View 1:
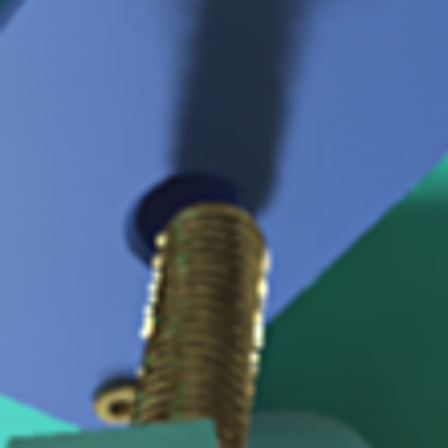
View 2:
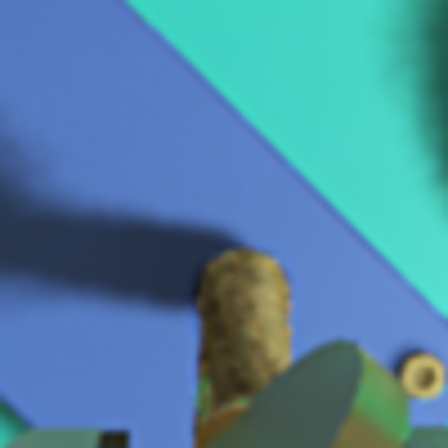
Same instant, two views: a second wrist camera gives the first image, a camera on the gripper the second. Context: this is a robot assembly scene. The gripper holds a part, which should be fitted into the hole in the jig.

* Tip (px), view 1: (214, 245)
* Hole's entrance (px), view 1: (190, 224)
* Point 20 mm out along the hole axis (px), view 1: (229, 425)
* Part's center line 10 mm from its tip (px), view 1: (202, 333)
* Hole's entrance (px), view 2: (238, 298)
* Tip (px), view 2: (244, 287)
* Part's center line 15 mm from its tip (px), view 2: (244, 359)
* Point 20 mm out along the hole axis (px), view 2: (268, 345)
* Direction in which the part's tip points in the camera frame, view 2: [-0.02, -0.30, 0.95]
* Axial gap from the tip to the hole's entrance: 2.4 mm
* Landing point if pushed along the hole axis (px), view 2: (241, 282)
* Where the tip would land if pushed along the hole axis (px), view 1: (210, 223)
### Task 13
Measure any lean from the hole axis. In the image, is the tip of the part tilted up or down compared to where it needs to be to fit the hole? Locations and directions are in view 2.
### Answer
up
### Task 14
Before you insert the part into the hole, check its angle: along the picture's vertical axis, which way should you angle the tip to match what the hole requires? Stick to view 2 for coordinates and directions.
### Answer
Down
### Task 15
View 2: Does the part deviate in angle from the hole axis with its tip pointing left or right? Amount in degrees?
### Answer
7° right
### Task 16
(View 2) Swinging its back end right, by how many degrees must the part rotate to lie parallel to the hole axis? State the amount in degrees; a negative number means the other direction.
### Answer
7
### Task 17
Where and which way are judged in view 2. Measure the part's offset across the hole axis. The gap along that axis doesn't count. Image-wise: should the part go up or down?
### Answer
Down
